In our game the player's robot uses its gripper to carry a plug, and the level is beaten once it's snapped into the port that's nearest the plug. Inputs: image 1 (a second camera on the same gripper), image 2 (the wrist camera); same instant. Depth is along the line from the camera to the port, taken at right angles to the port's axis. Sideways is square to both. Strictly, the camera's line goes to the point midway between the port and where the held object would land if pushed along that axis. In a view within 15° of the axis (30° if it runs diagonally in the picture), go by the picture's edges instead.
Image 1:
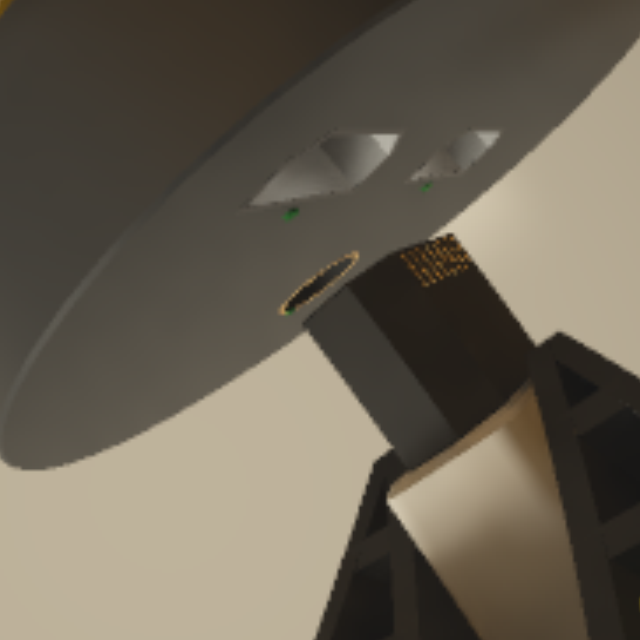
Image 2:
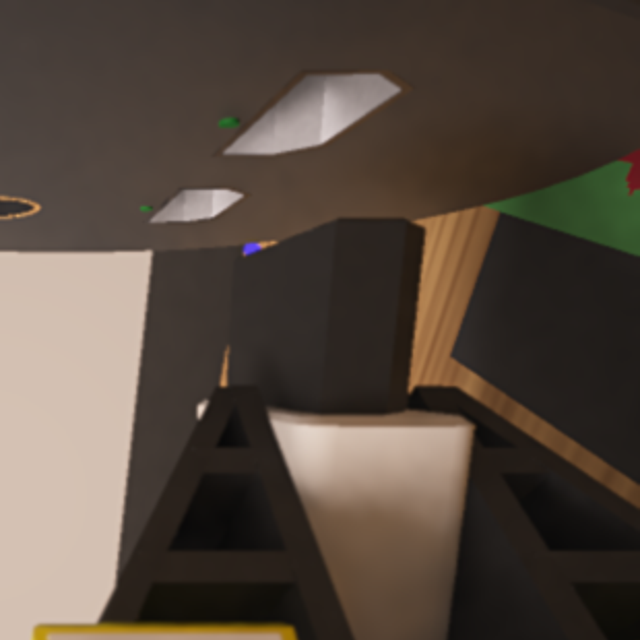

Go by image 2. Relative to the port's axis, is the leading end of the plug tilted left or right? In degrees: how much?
0°
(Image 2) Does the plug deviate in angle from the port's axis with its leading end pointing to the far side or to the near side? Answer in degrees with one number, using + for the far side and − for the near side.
0
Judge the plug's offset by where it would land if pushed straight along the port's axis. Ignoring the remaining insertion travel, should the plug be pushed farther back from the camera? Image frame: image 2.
Yes.
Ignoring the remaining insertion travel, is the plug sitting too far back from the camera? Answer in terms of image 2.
No.
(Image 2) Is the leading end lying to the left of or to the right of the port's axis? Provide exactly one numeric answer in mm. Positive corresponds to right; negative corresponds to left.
2.5
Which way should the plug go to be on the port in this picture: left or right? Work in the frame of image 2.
left
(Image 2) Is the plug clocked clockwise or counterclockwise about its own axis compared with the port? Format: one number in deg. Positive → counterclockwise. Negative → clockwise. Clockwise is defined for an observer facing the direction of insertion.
-2
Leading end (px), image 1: x=389, y=270
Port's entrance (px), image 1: x=336, y=165
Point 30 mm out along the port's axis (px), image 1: x=516, y=401
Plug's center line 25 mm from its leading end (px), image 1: x=545, y=487
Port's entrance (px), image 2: x=306, y=120
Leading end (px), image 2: x=325, y=241
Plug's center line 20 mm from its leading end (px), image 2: x=307, y=449
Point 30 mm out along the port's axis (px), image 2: x=283, y=417
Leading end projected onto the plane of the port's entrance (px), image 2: x=337, y=97
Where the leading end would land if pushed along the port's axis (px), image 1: x=307, y=168
